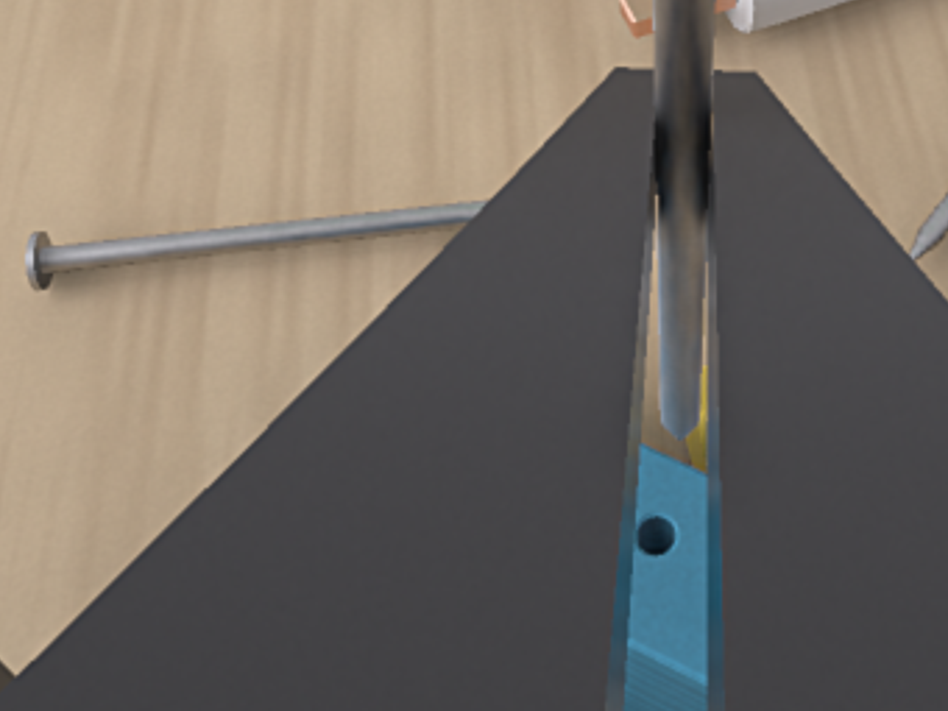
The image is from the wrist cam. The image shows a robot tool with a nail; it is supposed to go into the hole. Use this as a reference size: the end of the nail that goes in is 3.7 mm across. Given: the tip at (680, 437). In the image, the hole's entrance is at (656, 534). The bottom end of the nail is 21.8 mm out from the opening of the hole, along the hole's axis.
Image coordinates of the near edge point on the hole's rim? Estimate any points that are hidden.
(655, 554)
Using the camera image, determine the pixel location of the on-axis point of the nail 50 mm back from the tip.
(682, 164)
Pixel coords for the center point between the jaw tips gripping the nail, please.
(683, 140)
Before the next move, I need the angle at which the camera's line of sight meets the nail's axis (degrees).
21°
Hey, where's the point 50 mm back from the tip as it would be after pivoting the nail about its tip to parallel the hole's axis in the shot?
(692, 125)
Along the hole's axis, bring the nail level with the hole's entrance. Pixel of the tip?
(676, 527)
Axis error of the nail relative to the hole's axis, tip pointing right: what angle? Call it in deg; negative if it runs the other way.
+1
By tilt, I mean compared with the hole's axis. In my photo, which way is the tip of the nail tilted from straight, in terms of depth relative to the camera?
Away from the camera
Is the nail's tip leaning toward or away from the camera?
It's leaning away from the camera.
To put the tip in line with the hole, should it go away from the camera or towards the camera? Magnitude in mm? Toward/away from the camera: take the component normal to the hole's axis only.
towards, 1 mm
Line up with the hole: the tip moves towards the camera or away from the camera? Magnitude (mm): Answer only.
towards, 1 mm
